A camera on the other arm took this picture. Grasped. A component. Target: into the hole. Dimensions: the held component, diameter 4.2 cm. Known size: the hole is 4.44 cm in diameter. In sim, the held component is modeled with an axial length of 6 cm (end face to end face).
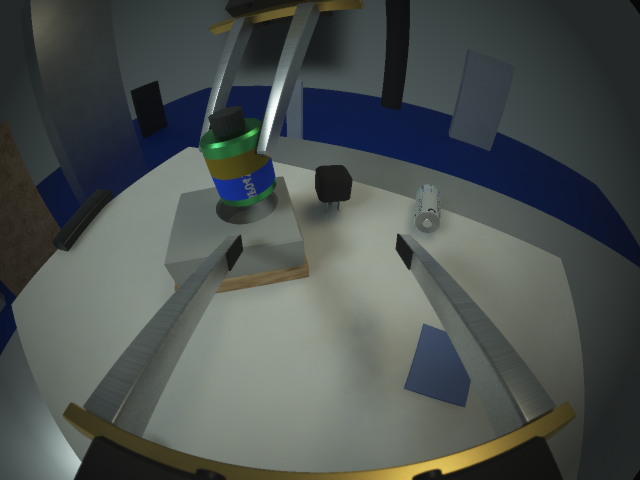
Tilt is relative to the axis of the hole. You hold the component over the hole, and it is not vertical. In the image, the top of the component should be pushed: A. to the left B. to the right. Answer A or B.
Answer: B
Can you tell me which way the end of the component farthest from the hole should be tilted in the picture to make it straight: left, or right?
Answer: Right
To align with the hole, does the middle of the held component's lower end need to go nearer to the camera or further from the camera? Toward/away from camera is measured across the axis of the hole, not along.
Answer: further
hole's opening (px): x=246, y=203
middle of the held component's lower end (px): x=248, y=189
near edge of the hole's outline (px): x=249, y=221
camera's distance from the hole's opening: 19.1 cm
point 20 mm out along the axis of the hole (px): x=242, y=180
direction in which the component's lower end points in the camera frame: [0.11, 0.67, 0.74]
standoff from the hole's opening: 13.5 mm
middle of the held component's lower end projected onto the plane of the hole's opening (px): x=251, y=204
